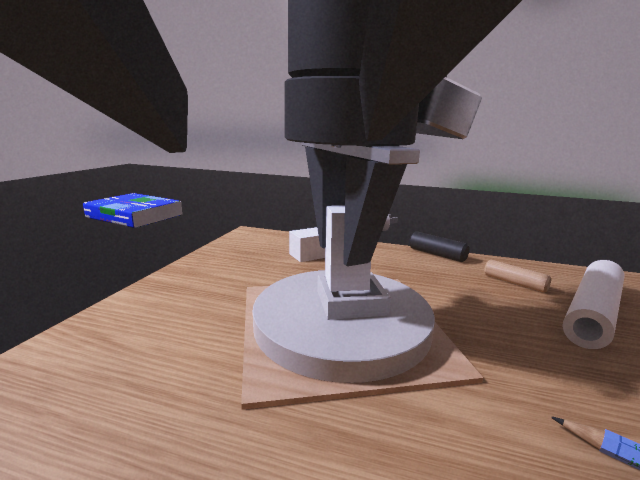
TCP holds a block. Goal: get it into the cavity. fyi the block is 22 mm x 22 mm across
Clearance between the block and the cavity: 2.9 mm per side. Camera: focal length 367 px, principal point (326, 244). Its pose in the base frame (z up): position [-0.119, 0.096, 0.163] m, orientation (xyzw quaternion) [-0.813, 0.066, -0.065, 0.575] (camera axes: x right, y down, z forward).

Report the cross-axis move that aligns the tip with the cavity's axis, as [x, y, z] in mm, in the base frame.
[3.9, 1.7, 0.0]

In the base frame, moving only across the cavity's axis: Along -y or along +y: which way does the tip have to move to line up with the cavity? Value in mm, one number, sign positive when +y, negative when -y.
2

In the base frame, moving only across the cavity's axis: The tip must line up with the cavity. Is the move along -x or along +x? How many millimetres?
4 mm +x

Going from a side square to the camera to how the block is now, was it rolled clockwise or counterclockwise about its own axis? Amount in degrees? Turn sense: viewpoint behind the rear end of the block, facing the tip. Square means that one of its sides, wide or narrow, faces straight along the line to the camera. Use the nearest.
10.9 degrees counterclockwise

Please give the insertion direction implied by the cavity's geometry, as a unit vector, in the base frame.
[0.00, 0.00, -1.00]

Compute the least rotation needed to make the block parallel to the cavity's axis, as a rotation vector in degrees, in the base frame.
[4, 0, 0]

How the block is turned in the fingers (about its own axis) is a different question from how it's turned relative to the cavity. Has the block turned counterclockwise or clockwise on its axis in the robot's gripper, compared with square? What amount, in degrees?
18.4 degrees clockwise

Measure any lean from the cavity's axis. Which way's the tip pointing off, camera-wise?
Toward the camera.

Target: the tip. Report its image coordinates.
(346, 283)

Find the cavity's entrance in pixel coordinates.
(352, 285)

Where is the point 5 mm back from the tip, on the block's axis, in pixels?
(346, 275)

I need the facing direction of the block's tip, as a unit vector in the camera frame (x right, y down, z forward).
[-0.01, 0.96, 0.26]

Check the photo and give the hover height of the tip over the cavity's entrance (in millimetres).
2

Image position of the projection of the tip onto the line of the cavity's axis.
(352, 281)

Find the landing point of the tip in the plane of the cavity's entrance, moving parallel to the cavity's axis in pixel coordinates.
(346, 286)
